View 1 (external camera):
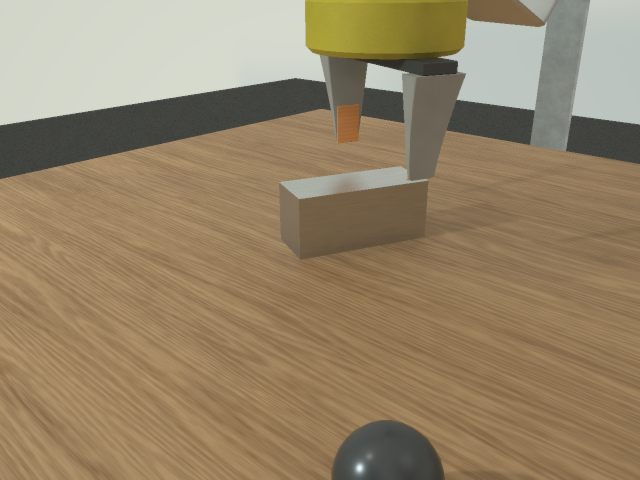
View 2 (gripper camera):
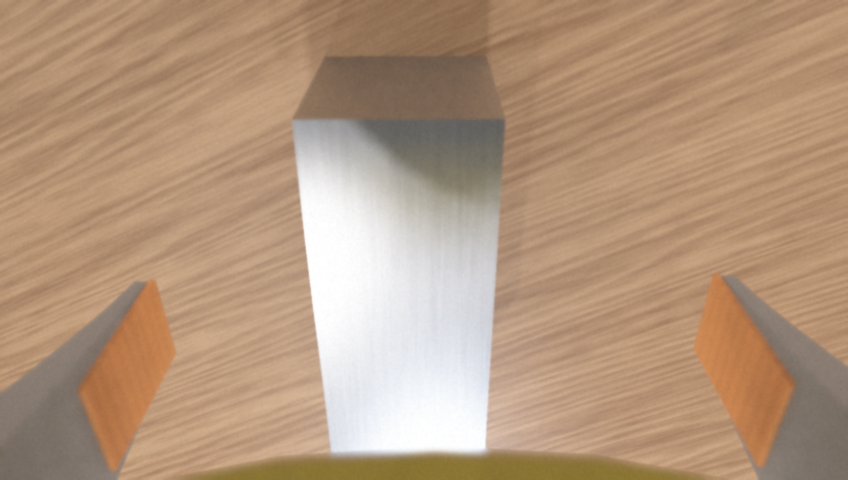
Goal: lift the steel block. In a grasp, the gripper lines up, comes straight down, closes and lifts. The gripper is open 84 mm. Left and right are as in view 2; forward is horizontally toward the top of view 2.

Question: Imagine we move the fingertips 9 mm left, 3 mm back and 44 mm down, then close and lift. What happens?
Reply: It's held firmly, and lifts cleanly.

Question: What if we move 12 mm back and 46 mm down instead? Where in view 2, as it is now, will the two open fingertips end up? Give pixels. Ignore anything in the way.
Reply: (248, 234) and (615, 230)
